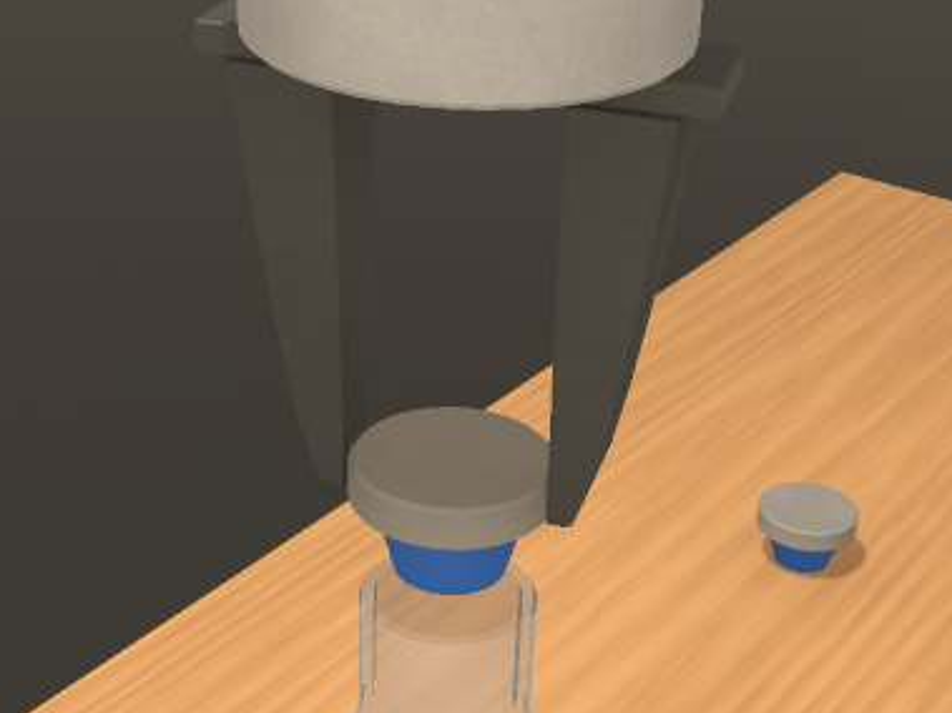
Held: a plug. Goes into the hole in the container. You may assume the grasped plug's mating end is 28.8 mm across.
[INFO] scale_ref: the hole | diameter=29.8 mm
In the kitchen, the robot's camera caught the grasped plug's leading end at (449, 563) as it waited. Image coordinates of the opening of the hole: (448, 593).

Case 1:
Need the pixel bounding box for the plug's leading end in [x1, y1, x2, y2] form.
[393, 532, 505, 595]

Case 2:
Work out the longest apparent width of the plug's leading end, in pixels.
113 px

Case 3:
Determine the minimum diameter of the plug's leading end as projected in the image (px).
62 px

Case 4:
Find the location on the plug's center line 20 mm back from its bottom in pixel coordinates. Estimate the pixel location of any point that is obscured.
(452, 476)

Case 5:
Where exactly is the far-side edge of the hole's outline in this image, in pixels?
(449, 552)

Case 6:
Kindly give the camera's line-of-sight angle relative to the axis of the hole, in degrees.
55.4 degrees

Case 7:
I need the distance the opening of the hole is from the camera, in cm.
37.7 cm

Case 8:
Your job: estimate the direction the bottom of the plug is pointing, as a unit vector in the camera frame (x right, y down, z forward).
[-0.04, 0.88, 0.48]

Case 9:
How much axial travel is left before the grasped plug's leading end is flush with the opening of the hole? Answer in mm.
7.2 mm

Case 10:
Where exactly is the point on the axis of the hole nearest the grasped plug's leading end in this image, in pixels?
(449, 563)

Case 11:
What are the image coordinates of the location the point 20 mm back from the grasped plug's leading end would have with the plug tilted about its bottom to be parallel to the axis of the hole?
(452, 476)
